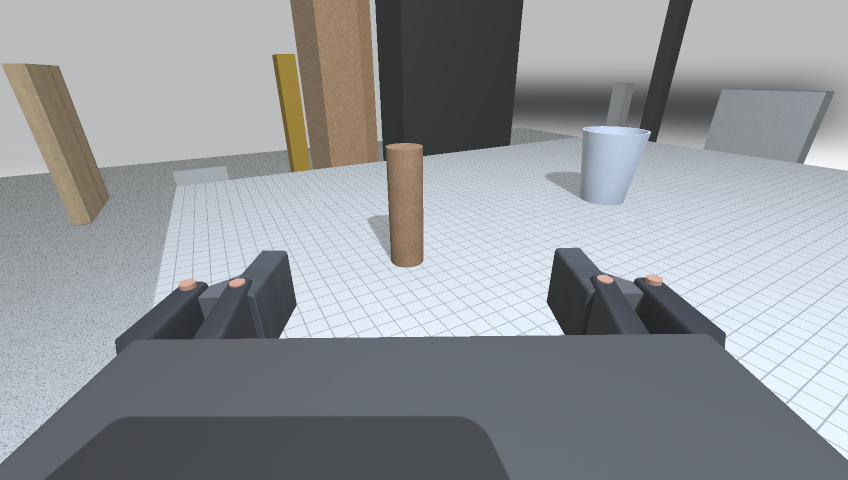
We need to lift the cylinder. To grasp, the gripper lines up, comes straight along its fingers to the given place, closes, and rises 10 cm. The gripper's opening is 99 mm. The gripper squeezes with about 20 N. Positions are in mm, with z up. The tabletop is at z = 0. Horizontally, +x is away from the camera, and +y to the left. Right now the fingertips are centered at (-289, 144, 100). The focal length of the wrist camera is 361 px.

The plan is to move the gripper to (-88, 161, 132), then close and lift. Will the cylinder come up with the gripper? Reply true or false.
false

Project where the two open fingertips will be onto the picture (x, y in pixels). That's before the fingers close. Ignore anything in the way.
(344, 125) and (460, 124)

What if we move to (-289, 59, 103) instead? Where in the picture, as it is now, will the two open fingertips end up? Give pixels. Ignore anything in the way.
(513, 270) and (773, 267)

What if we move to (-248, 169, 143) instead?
(250, 145) and (476, 144)

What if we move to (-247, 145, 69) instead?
(325, 288) and (513, 286)

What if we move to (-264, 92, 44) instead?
(427, 347) and (620, 345)
